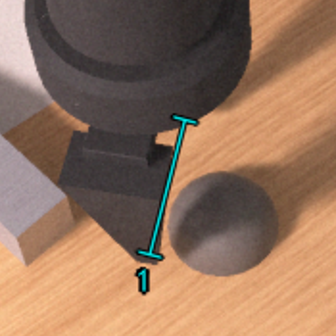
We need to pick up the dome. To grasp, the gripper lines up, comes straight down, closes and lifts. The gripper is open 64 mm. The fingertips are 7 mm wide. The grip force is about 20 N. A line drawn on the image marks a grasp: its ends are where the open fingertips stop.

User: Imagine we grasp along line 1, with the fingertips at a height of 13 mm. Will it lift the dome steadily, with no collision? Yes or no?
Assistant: No
